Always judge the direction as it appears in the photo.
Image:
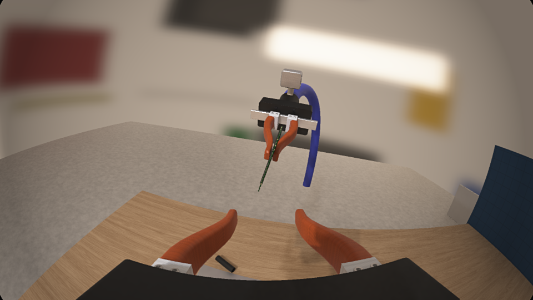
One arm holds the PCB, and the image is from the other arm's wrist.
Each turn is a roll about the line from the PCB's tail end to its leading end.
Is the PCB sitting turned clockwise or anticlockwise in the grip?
Clockwise

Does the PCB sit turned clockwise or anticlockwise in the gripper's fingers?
Clockwise

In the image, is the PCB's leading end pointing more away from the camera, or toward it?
Toward
